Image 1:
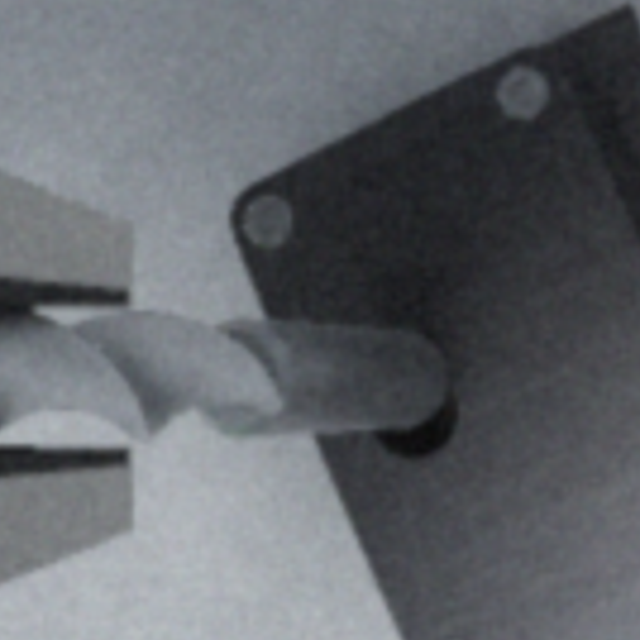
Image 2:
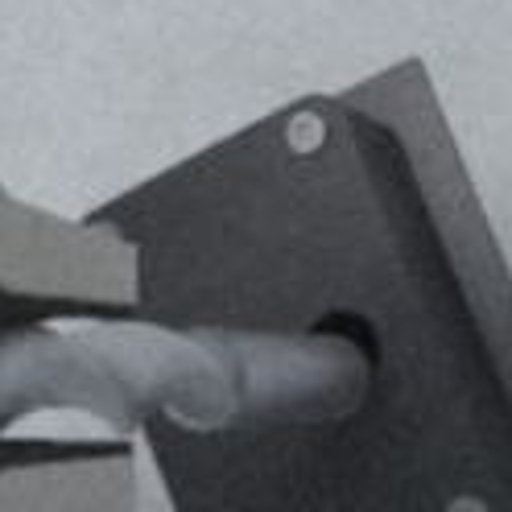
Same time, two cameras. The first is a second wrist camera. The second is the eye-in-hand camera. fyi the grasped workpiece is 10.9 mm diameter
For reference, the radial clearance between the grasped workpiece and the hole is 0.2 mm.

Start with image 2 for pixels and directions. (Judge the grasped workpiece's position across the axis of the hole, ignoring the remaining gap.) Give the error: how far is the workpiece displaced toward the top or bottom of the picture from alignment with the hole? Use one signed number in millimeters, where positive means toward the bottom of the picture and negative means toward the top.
+3.8 mm
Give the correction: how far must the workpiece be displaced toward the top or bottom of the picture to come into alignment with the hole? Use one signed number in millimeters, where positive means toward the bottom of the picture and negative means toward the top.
-3.8 mm
